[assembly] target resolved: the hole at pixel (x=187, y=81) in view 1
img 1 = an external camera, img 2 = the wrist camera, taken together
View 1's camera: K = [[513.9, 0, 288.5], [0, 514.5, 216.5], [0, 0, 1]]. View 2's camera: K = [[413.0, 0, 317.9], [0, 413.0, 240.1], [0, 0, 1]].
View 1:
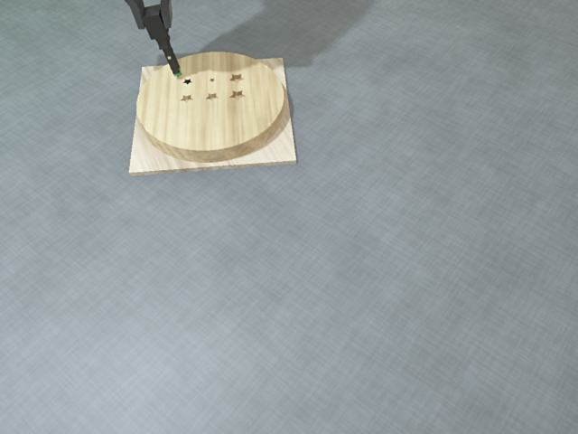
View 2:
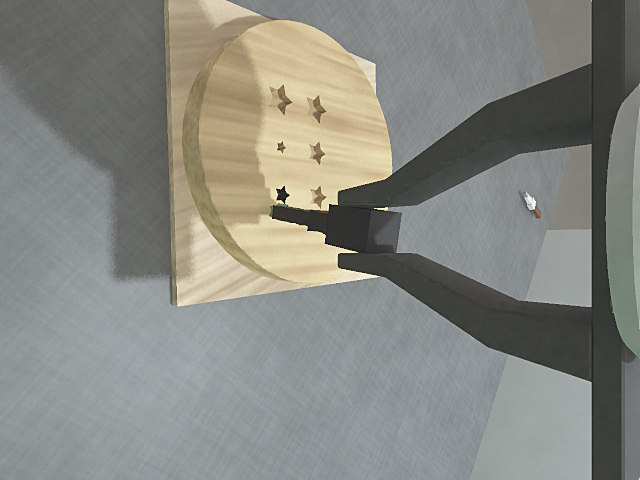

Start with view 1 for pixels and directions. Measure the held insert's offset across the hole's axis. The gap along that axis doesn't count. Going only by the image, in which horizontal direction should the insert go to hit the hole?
Rightward
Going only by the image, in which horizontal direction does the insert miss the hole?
Leftward
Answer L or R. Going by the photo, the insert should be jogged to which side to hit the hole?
R
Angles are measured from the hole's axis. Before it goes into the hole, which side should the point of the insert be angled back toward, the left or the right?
It should be angled back toward the left.
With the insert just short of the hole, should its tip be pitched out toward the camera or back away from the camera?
Back away from the camera
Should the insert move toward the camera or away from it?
toward
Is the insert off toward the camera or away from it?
away
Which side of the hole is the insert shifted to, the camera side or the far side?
The far side, 8 mm.
